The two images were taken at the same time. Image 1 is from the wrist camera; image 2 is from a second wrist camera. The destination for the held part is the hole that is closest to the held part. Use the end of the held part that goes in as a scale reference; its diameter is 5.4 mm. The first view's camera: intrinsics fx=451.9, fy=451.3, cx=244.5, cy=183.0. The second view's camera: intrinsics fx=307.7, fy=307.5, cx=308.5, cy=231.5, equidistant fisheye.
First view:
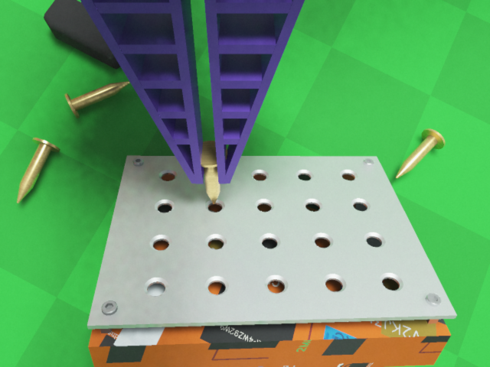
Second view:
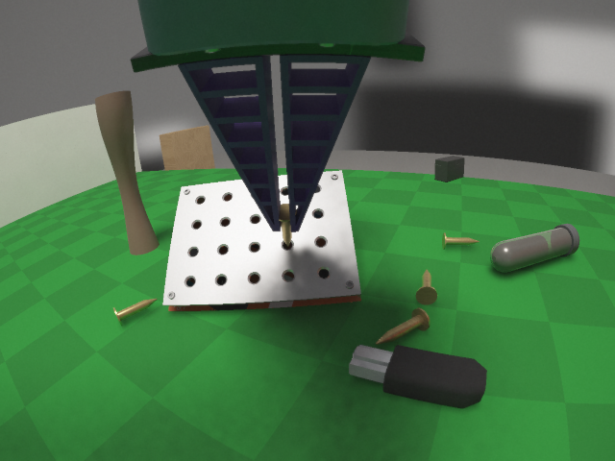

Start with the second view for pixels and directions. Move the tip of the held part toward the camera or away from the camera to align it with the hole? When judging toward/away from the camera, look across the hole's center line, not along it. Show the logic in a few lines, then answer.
The second view: leading end at (288, 246), hole at (287, 244)
The first view: leading end at (214, 203), hole at (215, 205)
Let g be the gap along the axis, d the offset away from the second view's camera, and s the offset to the right in the second view
s ≈ 0.1 mm
In the second view it looks -0.9 mm out along the axis: 0.47 g + 0.88 d = -0.9
In the first view it looks 0.9 mm out along the axis: 0.75 g - 0.65 d - 0.13 s = 0.9
Solving: g = 0.2 mm, d = -1.1 mm
Answer: away
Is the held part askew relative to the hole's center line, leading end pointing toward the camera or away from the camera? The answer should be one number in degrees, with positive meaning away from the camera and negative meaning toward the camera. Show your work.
If it were straight, the held part would be seen about 28° from end-on
It's seen about 38° from end-on
Its tail end leans 38 - 28 = 10° away from the camera, so its leading end points toward the camera
Answer: -10
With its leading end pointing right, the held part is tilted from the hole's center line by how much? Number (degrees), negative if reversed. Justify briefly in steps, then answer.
Leading end at (288, 246)
20 mm back along its center line: (286, 222)
If it were straight, that would be at (283, 228)
The difference has a component of 3.6 px right
At about 1.95 px/mm, that's 3.6 / 1.95 = 1.8 mm
Its tail end leans asin(1.8 / 20) = 5° that way, so its leading end points left
Answer: -5
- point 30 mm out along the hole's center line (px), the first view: (215, 140)
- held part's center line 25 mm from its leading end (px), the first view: (210, 158)
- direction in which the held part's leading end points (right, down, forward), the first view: [0.00, 0.65, 0.76]
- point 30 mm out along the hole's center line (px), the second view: (280, 216)
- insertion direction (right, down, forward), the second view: [0.05, 0.49, 0.87]
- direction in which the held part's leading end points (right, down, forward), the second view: [0.00, 0.65, 0.76]
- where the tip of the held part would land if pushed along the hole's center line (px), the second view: (288, 246)
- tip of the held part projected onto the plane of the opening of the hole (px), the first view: (214, 203)
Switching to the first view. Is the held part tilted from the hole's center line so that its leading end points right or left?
right
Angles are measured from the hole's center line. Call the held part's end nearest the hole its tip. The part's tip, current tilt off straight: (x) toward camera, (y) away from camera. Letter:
y
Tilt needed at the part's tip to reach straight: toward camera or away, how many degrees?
Toward, 11°
